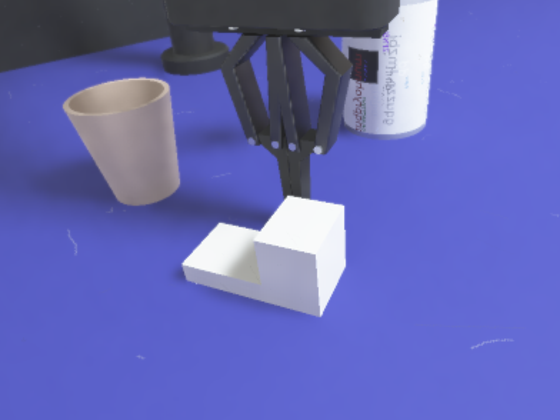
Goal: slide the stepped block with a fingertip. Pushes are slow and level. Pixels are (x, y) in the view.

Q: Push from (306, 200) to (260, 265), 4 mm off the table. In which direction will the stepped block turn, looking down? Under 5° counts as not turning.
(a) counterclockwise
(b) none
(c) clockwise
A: a
